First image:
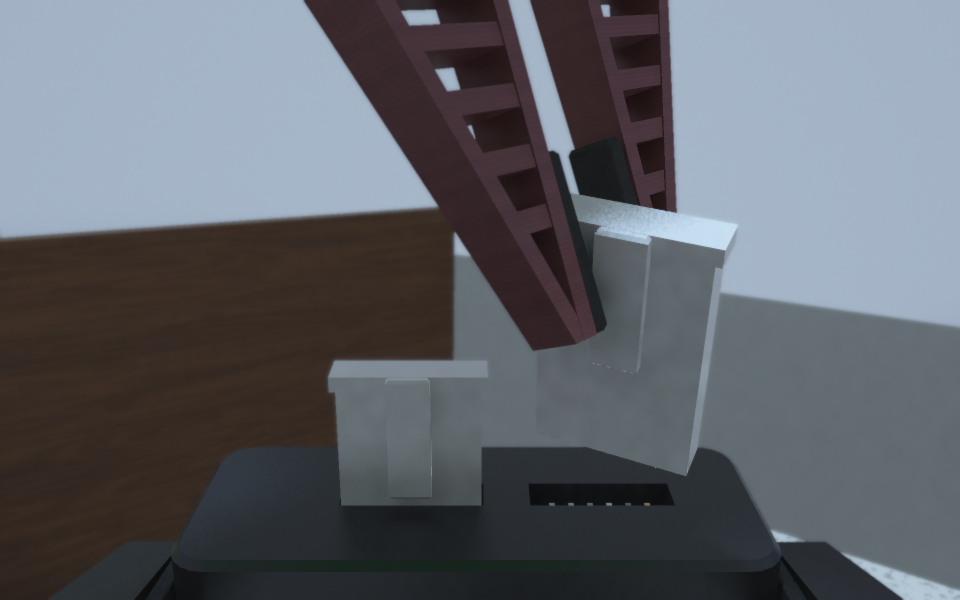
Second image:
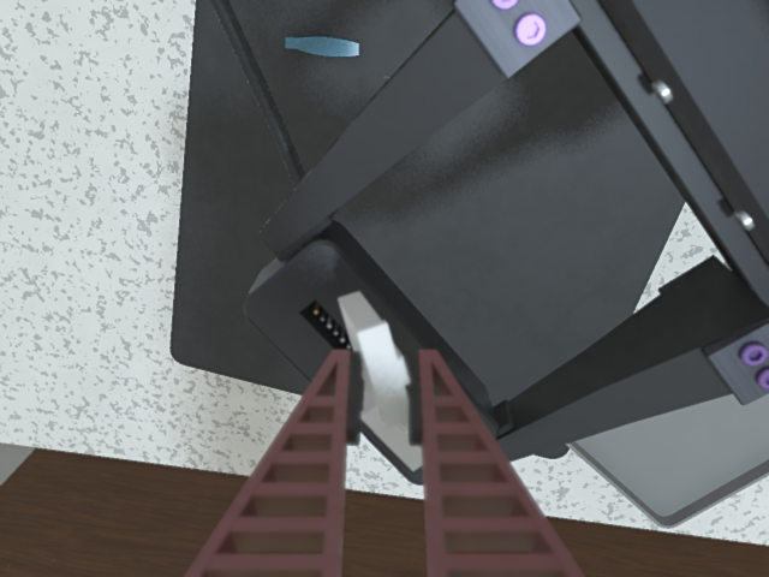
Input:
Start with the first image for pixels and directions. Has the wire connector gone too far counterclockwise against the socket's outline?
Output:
No
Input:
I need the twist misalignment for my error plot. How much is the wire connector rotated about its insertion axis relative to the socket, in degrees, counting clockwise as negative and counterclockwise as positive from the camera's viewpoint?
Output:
-25.3°
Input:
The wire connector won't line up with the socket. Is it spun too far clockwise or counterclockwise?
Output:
It's spun 25.3° too far clockwise.
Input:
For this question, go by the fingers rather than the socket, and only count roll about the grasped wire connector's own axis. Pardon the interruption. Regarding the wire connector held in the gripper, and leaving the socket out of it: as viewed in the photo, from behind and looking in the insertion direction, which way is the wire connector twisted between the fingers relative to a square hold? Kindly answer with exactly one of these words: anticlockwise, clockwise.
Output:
anticlockwise
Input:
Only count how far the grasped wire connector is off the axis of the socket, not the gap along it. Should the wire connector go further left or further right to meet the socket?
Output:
left
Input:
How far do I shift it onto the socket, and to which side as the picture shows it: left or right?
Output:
2 mm to the left
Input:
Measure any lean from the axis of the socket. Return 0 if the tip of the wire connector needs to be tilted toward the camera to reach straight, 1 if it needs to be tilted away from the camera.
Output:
0
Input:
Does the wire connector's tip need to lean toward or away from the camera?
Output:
It needs to lean toward the camera.
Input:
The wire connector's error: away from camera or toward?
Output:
Toward the camera.
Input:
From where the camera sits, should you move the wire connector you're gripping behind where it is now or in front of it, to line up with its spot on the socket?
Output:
Behind
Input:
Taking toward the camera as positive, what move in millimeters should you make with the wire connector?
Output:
-9 mm
